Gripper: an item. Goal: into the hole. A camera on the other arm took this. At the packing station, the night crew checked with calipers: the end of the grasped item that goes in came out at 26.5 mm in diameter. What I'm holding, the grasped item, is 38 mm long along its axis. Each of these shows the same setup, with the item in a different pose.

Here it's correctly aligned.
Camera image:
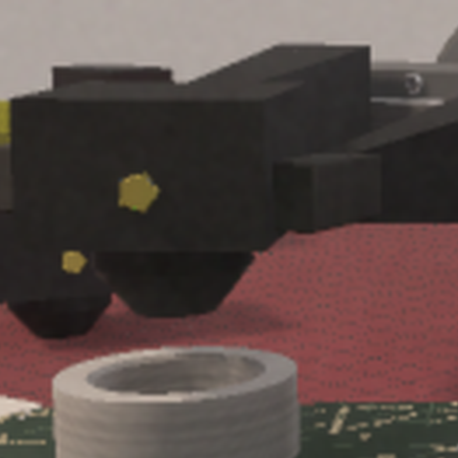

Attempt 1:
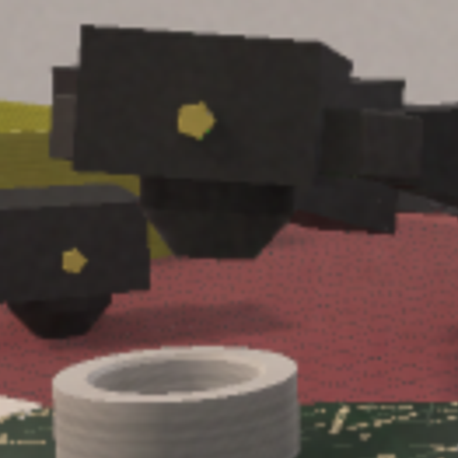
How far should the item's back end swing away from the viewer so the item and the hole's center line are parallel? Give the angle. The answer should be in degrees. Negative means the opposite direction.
-7

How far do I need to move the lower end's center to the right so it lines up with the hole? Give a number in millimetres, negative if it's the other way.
-6.7

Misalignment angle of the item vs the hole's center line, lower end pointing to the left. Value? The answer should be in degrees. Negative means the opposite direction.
5

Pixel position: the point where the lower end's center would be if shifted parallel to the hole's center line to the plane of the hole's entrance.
(217, 359)

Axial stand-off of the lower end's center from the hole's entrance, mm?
18.6 mm

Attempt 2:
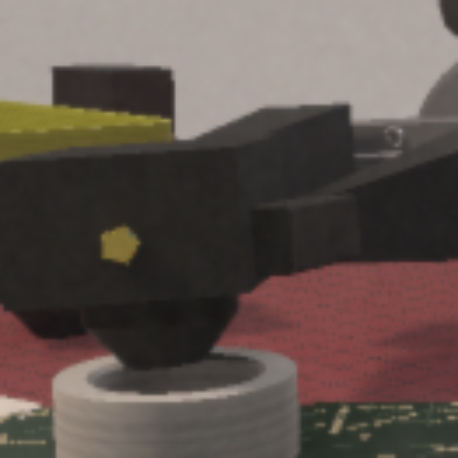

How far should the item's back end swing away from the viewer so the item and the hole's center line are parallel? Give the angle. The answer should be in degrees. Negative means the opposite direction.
-4

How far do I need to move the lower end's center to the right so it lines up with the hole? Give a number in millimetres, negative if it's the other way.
1.8

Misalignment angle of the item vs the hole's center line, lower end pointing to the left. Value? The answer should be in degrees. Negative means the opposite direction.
-3

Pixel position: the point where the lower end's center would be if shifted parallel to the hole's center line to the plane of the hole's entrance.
(166, 365)

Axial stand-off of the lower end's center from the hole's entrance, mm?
0.7 mm

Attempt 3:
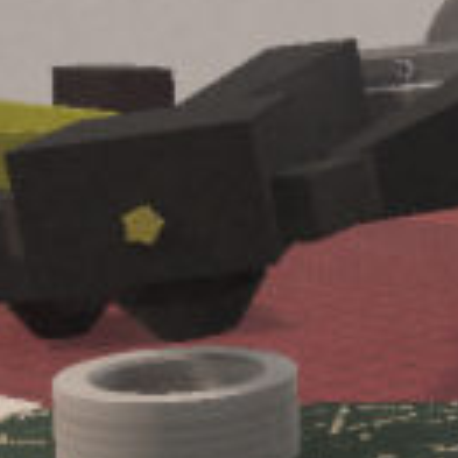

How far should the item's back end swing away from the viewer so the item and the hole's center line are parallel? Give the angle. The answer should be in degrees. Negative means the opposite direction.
0

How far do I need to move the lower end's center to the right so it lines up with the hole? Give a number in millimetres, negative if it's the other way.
-3.8

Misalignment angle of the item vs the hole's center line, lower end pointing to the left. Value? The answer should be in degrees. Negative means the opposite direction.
-9

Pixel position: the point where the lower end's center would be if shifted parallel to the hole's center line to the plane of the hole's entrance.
(200, 364)

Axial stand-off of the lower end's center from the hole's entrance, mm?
6.1 mm

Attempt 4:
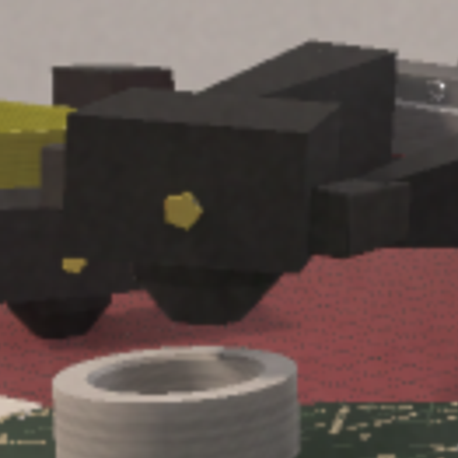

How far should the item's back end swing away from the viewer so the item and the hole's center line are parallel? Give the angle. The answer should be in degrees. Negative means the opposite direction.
3

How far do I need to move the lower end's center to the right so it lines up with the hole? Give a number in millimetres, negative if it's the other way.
-5.0

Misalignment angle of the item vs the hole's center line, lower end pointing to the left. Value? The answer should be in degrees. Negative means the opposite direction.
4

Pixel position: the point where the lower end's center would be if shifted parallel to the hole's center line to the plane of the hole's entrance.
(206, 354)

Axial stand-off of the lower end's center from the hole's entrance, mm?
7.1 mm

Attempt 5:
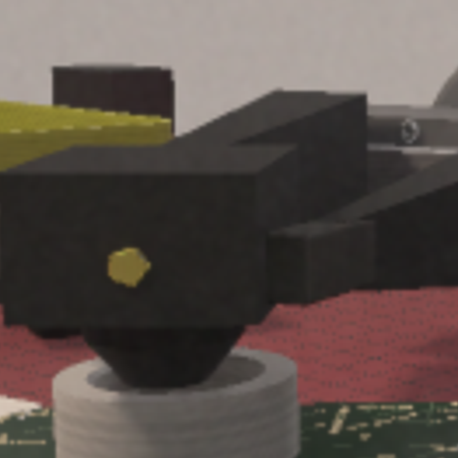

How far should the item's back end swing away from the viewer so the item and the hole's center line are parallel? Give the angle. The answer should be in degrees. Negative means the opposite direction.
0

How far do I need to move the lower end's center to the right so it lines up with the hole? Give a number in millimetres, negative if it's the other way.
1.7

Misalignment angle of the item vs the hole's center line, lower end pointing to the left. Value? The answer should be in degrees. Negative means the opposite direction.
0

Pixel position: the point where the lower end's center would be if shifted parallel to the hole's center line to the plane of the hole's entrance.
(167, 380)

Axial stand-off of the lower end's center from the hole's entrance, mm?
0.1 mm
